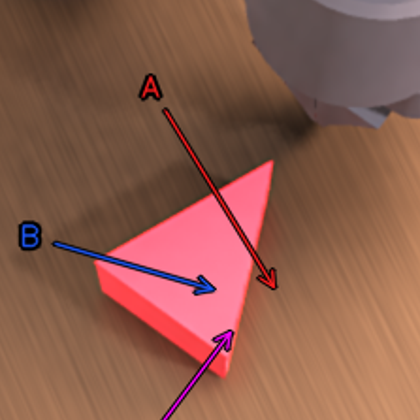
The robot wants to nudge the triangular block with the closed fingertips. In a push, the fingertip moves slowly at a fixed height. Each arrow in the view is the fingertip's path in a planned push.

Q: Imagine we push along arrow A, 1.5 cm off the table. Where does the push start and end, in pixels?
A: From (165, 110) to (273, 286)

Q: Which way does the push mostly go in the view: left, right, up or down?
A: down

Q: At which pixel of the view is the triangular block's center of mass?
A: (198, 274)

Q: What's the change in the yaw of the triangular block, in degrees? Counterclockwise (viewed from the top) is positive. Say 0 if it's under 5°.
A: -65
